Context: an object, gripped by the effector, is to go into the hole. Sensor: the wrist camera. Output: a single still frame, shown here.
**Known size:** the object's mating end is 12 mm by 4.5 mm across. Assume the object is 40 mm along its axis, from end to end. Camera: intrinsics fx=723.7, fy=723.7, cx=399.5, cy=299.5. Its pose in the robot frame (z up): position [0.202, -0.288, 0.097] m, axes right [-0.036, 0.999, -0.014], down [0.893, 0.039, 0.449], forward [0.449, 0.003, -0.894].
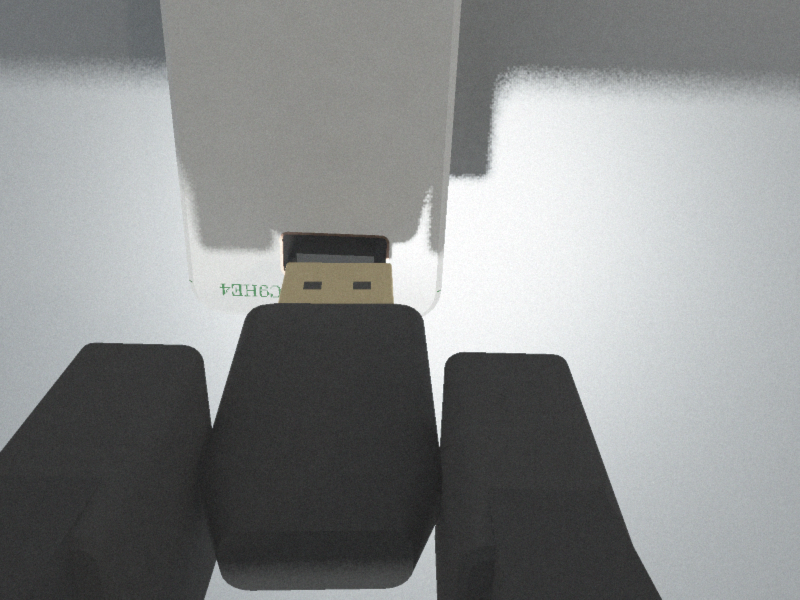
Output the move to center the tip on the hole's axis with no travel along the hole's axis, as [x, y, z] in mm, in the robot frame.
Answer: [-0.2, -1.2, 0.0]

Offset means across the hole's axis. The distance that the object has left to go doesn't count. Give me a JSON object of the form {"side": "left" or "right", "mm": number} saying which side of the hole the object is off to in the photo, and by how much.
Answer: {"side": "right", "mm": 1.2}

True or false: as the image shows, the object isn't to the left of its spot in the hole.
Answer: True

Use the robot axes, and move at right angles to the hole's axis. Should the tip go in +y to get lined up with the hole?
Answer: no

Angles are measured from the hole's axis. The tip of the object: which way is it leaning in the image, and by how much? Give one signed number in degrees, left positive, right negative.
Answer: 3.4°

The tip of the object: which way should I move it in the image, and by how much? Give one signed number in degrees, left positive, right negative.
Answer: -3.4°

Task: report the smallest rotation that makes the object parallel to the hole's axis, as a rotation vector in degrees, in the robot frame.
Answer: [3, -3, 0]

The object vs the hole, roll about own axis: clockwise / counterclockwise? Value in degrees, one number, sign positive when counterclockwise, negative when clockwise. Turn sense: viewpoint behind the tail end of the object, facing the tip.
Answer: +0.9

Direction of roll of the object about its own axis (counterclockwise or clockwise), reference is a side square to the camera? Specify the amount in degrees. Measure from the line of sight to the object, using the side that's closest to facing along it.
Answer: counterclockwise, 5.3°

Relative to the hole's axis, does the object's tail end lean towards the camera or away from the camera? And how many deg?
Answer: away, 2.0°

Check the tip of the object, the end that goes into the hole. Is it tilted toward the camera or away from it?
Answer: Toward the camera

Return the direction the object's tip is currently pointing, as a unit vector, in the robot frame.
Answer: [-0.05, -0.05, -1.00]

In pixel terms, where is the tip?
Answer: (339, 279)

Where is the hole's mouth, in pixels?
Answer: (334, 255)

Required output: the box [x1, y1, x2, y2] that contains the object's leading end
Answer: [286, 261, 392, 296]

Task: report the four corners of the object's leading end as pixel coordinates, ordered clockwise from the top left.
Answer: (286, 261), (392, 262), (391, 296), (288, 296)

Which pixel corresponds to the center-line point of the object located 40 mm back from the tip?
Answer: (317, 555)

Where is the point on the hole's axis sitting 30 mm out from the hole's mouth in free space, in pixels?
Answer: (301, 393)

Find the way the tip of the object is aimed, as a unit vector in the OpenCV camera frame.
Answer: [-0.03, -0.49, 0.87]

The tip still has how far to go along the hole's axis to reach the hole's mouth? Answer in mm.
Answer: 6.3 mm

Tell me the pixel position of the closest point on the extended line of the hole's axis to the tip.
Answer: (329, 277)

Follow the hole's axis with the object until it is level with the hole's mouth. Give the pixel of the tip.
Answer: (344, 257)

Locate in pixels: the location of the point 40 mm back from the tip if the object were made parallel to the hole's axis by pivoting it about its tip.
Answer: (286, 535)
